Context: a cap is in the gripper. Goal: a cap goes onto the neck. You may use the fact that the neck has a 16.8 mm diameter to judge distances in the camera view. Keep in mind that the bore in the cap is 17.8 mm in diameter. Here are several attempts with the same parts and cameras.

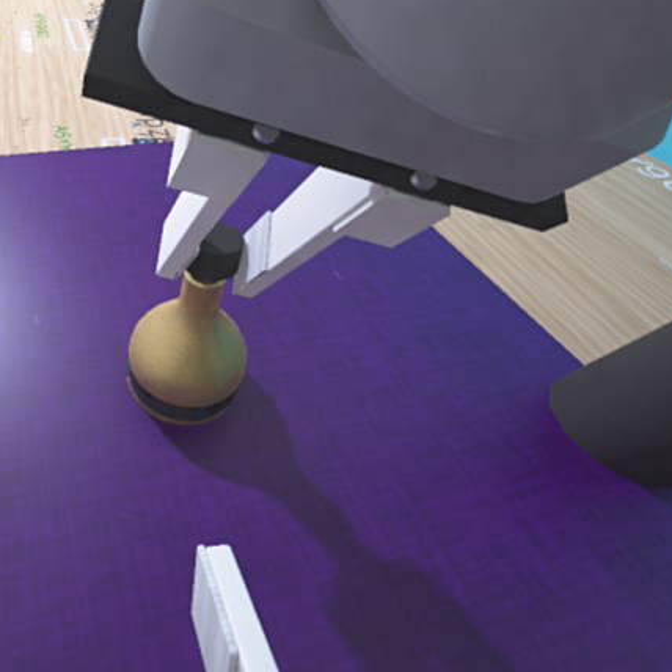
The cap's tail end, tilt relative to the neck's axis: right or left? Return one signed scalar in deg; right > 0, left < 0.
-2.8
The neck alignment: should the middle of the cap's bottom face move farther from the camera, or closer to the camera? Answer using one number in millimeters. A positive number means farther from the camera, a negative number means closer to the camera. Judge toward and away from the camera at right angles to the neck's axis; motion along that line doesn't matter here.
+5.3
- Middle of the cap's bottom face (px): x=209, y=264
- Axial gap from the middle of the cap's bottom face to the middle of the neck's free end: 9.4 mm

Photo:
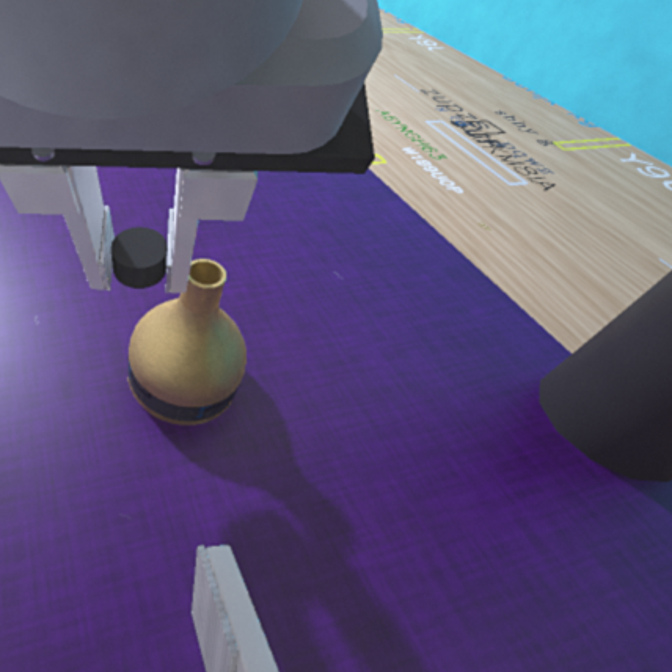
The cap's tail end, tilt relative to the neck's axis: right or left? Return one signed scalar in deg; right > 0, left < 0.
-3.9
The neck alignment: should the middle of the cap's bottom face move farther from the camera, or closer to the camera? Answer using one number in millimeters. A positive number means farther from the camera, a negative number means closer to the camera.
+4.5
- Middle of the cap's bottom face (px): x=139, y=268
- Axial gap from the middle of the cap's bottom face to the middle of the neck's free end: 1.3 mm

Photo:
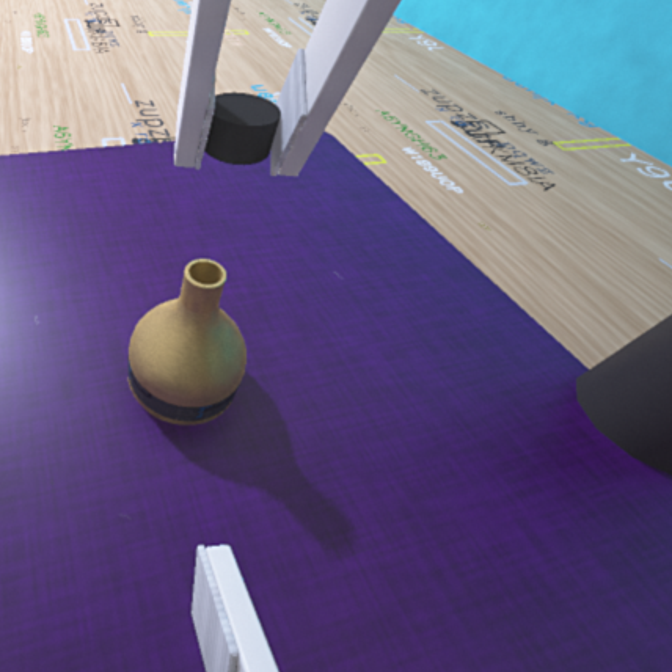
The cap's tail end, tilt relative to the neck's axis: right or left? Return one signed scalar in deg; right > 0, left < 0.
0.0
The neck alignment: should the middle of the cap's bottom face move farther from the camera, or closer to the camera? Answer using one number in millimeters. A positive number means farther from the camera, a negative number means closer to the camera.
0.0
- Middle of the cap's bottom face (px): x=234, y=147
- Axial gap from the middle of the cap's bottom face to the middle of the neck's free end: 53.5 mm

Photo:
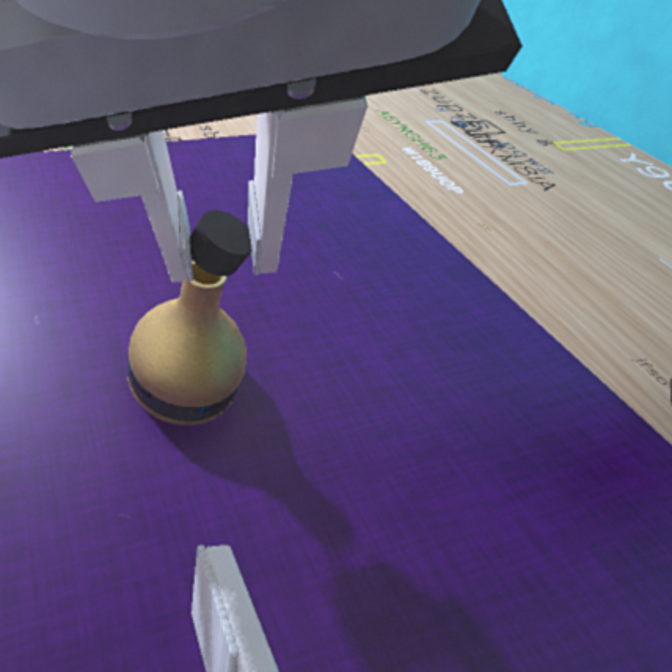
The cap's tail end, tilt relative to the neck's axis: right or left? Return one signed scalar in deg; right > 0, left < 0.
+17.7
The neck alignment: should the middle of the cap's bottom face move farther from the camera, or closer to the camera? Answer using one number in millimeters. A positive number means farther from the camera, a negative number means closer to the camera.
+4.8
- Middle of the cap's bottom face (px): x=212, y=254
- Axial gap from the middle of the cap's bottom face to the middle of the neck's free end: 13.9 mm

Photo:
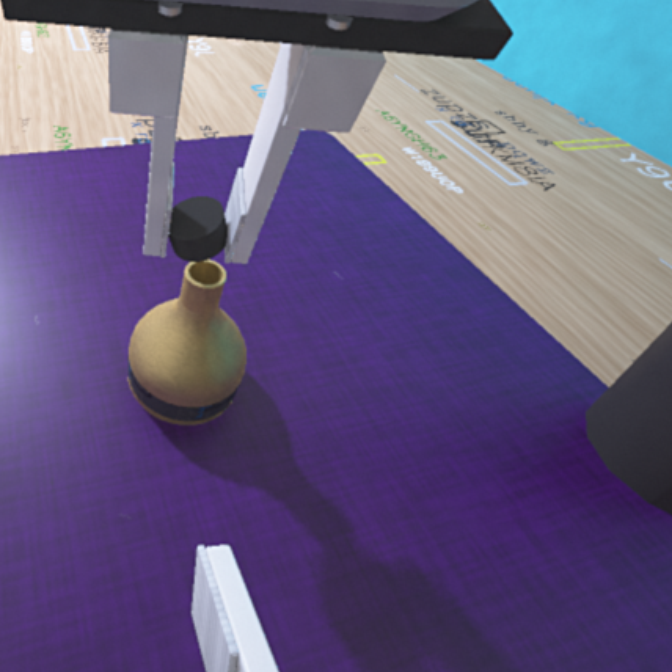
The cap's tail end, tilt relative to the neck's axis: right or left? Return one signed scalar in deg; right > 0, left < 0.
-19.4
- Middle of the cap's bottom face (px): x=200, y=240
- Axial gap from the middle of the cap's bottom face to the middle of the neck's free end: 15.9 mm
